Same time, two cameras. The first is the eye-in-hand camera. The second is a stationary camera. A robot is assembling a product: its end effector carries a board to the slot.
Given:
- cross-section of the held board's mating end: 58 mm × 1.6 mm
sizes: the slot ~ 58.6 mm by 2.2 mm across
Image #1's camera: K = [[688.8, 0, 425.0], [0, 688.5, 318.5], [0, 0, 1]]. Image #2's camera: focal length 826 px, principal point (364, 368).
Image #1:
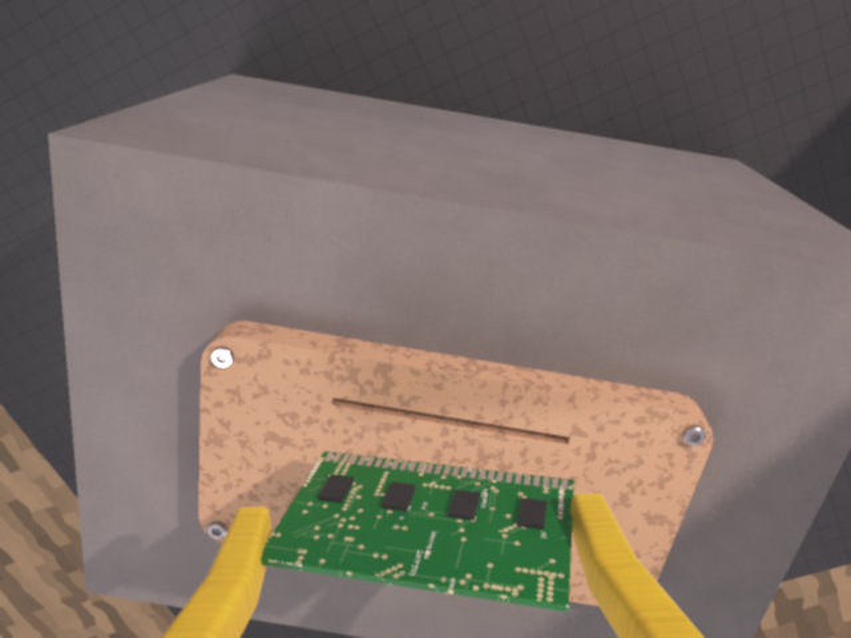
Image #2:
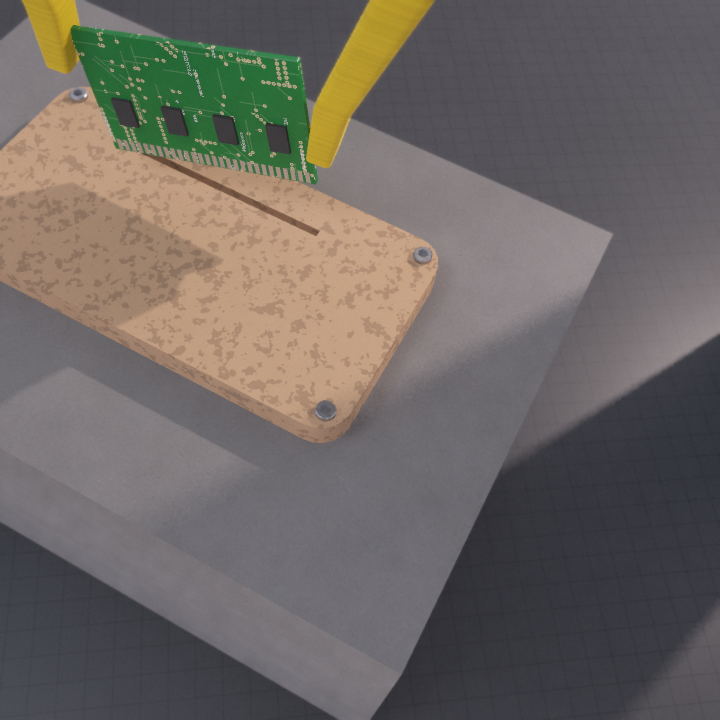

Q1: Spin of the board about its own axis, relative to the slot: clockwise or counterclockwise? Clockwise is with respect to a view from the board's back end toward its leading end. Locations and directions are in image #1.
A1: counterclockwise

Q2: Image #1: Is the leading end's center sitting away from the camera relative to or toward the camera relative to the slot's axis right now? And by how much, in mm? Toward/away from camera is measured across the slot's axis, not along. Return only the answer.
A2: 3.6 mm away

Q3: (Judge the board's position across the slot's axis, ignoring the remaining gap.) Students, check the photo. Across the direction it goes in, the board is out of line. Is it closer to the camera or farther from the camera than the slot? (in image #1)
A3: Farther

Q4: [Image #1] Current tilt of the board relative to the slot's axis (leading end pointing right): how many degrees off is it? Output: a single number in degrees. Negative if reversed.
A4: 9

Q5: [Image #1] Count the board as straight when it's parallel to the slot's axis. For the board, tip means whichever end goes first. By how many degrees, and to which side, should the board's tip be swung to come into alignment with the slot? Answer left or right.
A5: 9 degrees, left

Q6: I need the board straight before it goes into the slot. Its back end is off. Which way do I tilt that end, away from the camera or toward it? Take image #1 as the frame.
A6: Away from the camera.

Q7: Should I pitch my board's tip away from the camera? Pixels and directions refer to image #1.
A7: No.
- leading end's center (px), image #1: (444, 467)
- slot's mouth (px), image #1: (451, 421)
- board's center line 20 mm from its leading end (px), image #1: (425, 523)
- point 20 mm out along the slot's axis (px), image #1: (448, 472)
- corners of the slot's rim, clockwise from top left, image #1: (334, 397), (569, 436), (567, 444), (333, 405)
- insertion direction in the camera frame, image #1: [0.06, -0.42, 0.90]
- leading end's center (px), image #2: (214, 164)
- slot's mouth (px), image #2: (227, 190)
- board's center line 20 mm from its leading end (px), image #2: (196, 102)
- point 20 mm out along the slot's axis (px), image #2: (221, 139)
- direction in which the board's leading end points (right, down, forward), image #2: [0.06, 0.55, 0.83]
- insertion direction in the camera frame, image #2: [-0.07, 0.48, 0.87]
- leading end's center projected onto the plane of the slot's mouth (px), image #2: (218, 198)
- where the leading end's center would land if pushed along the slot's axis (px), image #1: (446, 433)

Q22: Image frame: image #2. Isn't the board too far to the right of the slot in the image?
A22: No

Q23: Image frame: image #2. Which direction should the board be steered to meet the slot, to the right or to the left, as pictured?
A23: It should be steered to the right.
